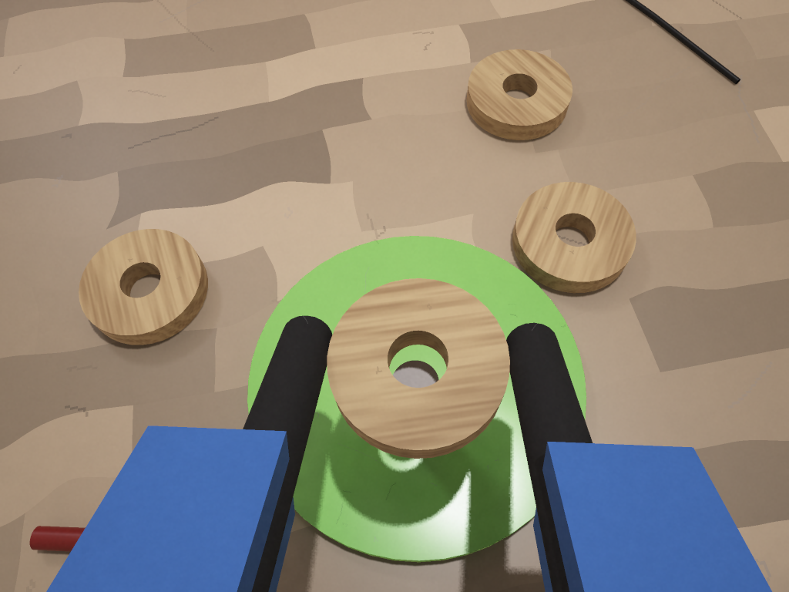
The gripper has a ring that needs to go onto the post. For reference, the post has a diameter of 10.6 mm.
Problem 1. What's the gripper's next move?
It's lined up and straight, so guide it straight on.
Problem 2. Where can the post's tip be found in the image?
[415, 382]
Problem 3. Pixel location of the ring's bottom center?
[417, 371]
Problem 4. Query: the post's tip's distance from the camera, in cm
13.5 cm
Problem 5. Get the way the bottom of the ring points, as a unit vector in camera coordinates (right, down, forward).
[0.04, 0.45, 0.89]
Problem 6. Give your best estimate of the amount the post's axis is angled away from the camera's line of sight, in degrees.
19°
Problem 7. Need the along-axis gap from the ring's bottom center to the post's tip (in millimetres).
7.5 mm
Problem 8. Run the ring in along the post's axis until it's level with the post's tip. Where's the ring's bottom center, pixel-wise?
[417, 383]
